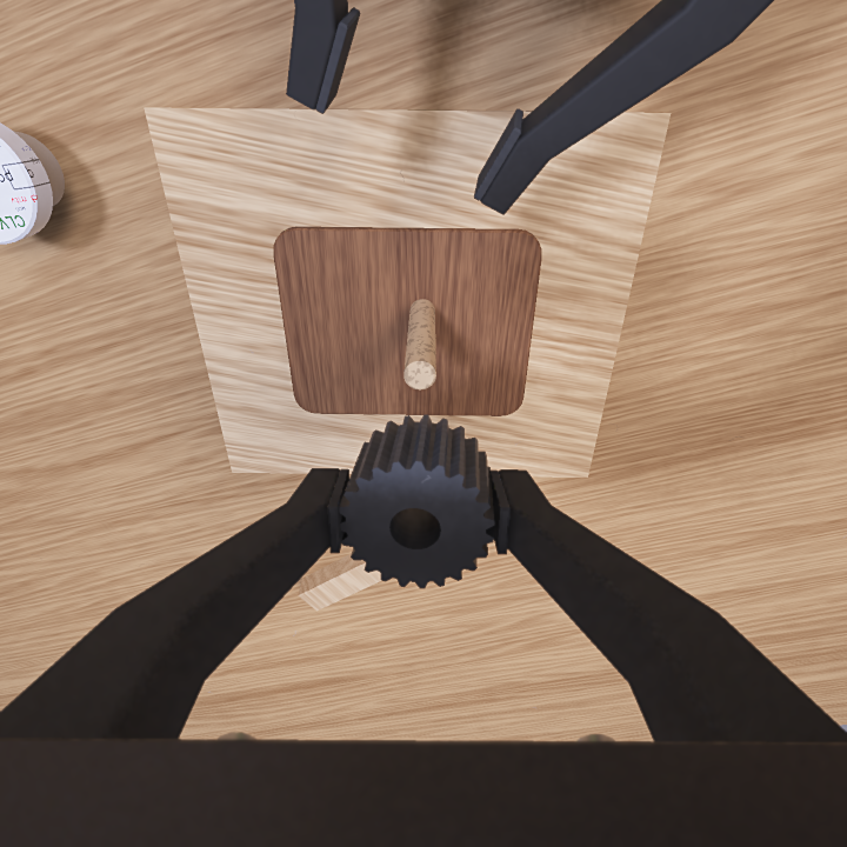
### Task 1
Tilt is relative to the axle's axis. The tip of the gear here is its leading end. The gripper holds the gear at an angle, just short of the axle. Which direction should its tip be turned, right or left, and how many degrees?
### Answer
Left, 4 degrees

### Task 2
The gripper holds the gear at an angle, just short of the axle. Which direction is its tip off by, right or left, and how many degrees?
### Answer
Right, 4 degrees

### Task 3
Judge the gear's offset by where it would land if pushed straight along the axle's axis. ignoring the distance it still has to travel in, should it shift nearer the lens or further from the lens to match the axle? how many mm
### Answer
nearer the lens, 1.5 mm

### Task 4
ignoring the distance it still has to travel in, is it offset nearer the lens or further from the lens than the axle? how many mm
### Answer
further from the lens, 1.5 mm

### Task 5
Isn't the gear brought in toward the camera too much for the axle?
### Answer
No

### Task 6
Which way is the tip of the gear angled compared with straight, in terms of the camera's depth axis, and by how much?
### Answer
Away from the camera, 6°

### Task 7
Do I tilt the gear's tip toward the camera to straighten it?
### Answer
Yes.

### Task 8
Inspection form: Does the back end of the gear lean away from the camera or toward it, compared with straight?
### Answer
The back end leans 6° toward the camera.

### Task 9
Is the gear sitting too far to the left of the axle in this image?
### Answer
No
